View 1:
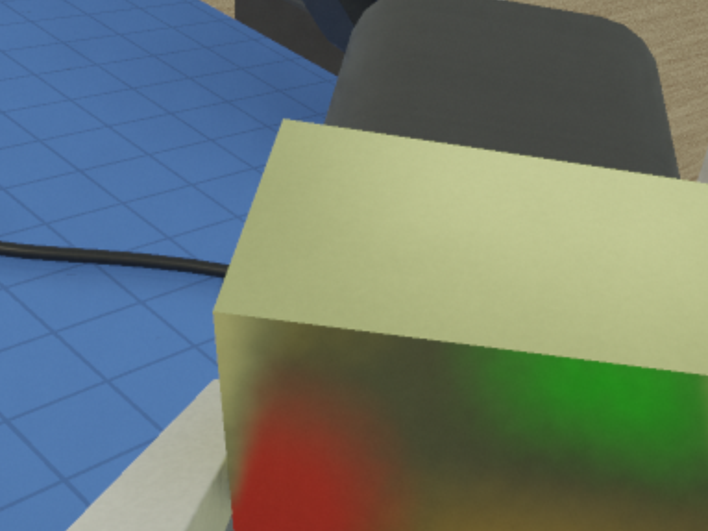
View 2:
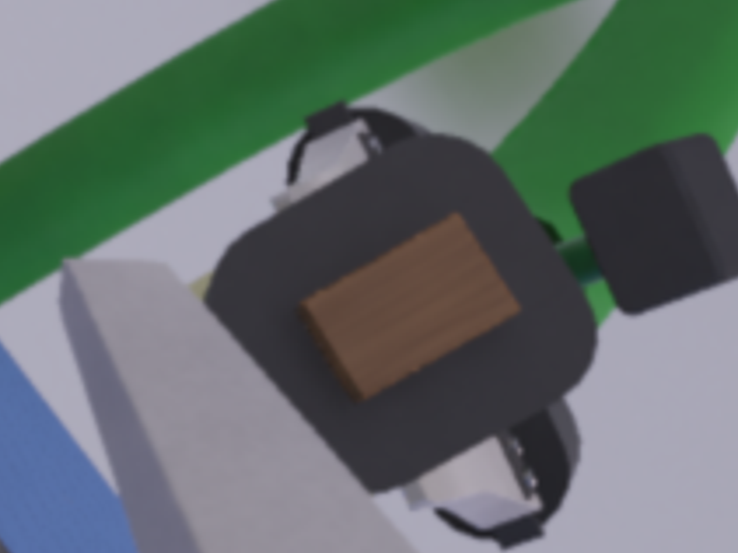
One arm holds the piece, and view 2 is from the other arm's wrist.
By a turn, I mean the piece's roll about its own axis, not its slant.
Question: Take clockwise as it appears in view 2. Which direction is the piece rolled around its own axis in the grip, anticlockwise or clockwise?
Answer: Anticlockwise
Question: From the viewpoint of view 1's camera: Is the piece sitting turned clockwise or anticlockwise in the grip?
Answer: Clockwise
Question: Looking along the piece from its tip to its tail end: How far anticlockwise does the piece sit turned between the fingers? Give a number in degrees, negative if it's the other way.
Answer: 7.5
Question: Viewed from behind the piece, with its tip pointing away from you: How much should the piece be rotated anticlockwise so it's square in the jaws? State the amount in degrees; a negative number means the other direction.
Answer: 7.5
